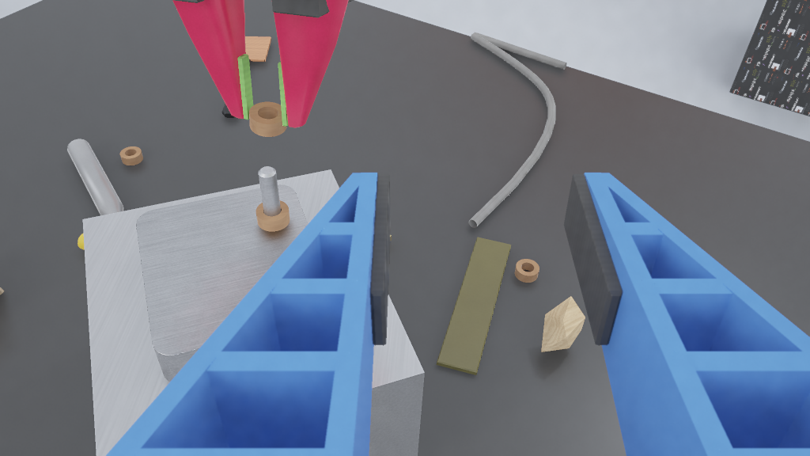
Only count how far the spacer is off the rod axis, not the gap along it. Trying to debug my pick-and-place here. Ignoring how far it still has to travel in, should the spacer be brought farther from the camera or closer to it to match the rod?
Farther
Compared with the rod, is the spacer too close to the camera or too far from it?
Too close
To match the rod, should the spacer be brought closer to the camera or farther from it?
Farther
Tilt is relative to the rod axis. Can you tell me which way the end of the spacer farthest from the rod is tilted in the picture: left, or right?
Right
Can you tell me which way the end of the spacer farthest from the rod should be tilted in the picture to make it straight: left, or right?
Left
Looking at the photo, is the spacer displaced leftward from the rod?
No
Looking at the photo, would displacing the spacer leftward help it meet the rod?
Yes
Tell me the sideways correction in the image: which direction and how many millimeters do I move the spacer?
Left, 2.9 mm
